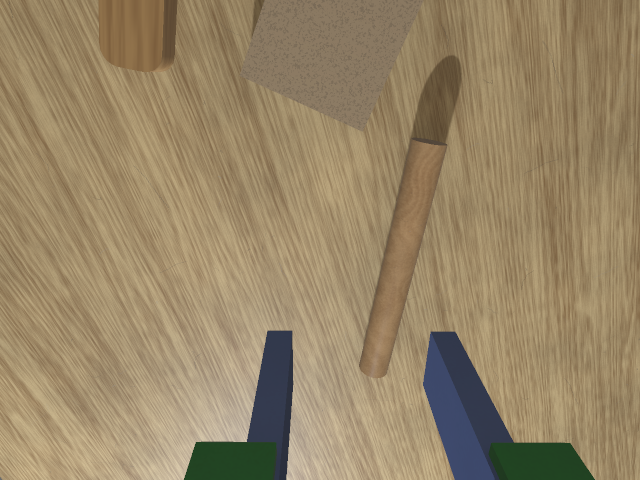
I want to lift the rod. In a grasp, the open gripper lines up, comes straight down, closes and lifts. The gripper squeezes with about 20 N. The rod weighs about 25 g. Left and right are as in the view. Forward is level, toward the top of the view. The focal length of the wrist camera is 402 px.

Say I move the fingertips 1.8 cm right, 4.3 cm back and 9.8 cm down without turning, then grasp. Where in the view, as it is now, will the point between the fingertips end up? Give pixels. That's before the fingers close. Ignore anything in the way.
(370, 309)

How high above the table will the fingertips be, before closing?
0.6 cm

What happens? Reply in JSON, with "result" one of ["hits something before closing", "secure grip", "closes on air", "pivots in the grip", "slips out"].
{"result": "secure grip"}
